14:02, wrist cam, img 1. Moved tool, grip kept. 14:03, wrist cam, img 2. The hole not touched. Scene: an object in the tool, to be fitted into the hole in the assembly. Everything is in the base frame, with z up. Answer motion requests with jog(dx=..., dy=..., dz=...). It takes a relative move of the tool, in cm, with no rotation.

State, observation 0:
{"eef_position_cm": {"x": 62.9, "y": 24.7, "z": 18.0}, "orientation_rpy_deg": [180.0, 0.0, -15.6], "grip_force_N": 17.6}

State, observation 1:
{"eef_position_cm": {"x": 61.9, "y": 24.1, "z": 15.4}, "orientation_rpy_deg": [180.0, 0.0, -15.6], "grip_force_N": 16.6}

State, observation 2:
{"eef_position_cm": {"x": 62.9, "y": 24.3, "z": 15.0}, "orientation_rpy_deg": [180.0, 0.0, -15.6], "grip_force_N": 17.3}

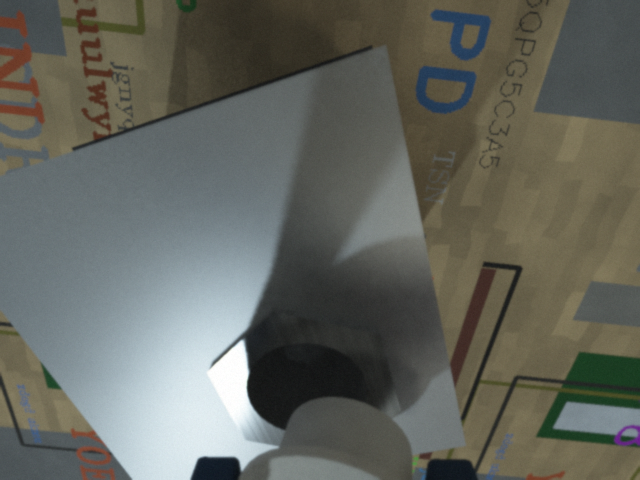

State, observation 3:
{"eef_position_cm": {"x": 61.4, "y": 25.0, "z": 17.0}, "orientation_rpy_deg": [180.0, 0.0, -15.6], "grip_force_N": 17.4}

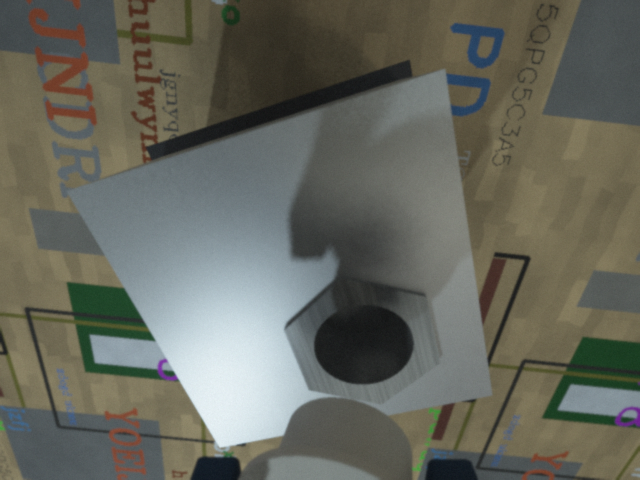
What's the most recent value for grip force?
17.4 N
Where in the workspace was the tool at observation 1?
{"x": 61.9, "y": 24.1, "z": 15.4}
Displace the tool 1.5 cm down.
jog(dx=0.0, dy=0.0, dz=-1.5)
